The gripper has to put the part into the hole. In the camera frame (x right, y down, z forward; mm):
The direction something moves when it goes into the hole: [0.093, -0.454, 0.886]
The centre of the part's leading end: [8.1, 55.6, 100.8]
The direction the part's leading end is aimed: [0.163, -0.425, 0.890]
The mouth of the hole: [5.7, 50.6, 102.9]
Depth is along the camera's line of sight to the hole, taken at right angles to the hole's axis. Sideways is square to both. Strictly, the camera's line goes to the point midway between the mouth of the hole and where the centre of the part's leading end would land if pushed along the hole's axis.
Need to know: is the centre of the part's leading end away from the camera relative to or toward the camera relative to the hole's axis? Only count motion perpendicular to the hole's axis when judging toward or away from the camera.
away
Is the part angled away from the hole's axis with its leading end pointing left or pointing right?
right
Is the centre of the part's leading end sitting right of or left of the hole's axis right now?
right
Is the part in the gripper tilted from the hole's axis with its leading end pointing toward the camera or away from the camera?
away
